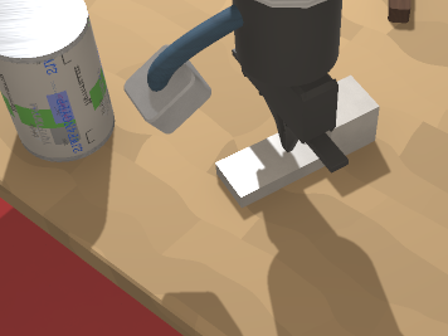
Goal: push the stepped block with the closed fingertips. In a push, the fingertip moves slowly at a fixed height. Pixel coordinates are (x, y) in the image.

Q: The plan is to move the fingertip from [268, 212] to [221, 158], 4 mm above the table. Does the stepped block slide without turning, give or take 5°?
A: No
